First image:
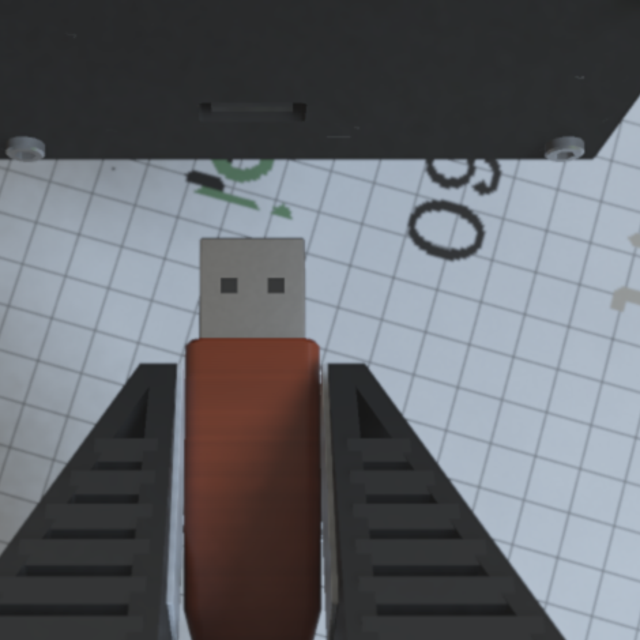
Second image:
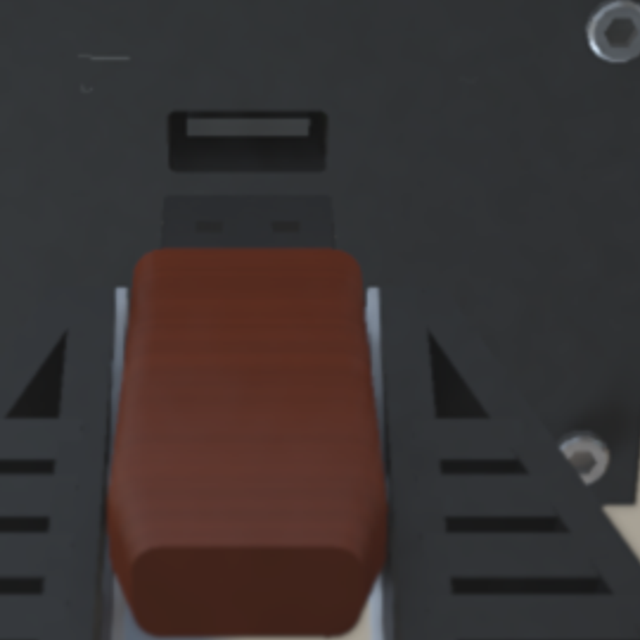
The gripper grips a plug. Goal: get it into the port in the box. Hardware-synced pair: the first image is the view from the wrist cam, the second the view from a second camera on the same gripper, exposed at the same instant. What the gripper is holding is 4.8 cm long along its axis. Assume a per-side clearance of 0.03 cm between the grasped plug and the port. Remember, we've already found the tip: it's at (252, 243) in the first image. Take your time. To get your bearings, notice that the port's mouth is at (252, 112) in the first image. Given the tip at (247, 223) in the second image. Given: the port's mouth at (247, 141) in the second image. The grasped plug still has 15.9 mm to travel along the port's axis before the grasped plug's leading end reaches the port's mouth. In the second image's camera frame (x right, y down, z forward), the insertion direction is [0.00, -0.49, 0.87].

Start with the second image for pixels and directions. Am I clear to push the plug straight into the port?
Yes. It's lined up and straight, so slide it straight in.
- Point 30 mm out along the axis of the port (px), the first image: (252, 362)
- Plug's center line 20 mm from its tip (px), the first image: (252, 414)
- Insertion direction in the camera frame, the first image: [0.00, -0.99, 0.15]
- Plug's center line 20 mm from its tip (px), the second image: (247, 349)
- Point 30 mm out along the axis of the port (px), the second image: (247, 309)
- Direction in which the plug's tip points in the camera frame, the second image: [0.00, -0.49, 0.87]
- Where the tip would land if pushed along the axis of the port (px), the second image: (247, 141)
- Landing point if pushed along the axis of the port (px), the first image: (252, 112)
